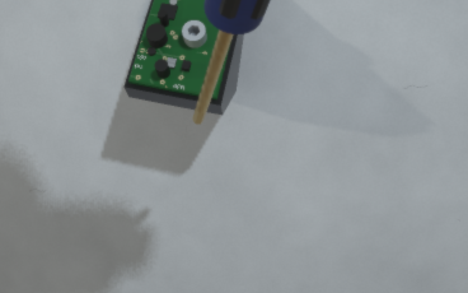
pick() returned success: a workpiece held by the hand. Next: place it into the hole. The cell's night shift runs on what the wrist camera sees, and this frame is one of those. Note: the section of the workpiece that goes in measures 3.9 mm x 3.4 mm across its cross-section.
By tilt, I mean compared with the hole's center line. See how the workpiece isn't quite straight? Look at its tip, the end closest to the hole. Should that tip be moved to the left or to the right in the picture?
Right
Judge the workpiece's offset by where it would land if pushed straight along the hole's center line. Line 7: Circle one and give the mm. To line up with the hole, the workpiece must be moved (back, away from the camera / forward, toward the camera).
Back, away from the camera, 36.1 mm
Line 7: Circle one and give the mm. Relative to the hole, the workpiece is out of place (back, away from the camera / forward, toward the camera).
Forward, toward the camera, 36.1 mm
